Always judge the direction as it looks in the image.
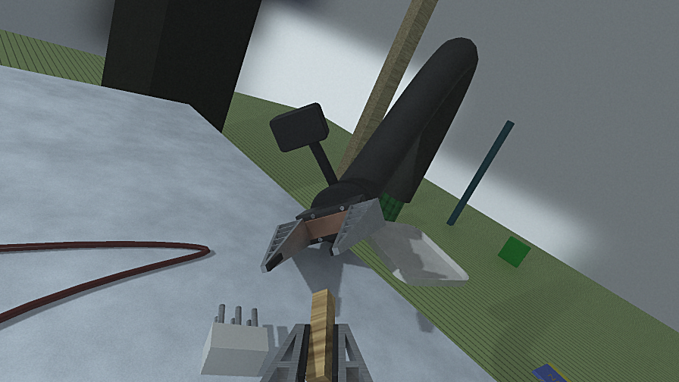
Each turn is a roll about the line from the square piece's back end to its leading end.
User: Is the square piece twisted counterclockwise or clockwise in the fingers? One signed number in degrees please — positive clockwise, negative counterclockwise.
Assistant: -27
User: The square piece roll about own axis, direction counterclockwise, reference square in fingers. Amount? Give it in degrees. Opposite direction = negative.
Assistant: 27
